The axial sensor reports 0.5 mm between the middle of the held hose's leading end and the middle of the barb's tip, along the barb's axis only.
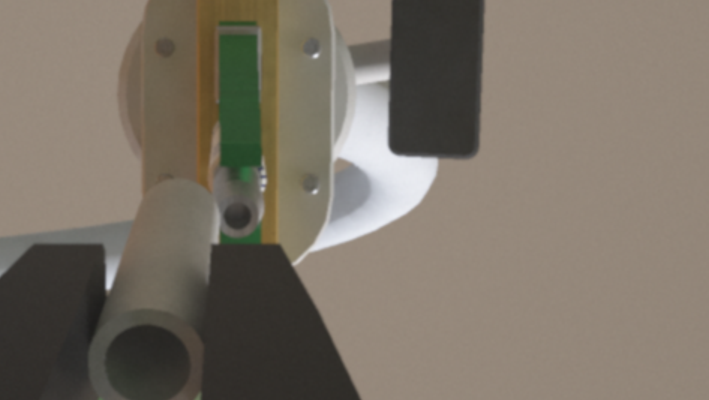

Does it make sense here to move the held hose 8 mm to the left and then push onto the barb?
No. That move goes the wrong way. Swing the held hose's back end 5° toward the top of the picture, pivoting on its leading end. Move the held hose 8 mm to the right. Then slide it straight on.

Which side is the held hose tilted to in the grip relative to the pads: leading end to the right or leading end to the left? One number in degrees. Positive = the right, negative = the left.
+1

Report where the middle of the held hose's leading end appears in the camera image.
(178, 217)

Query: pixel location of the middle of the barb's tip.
(237, 216)

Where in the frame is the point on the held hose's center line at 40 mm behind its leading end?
(150, 352)

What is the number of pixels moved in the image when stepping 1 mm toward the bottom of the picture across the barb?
7.3

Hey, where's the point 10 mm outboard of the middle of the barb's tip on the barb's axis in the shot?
(237, 234)

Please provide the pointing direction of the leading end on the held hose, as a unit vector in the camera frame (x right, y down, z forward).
[0.01, -0.20, 0.98]

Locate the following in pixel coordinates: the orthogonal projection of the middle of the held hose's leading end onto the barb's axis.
(237, 217)

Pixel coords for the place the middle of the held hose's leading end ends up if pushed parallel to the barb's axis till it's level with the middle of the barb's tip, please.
(178, 216)
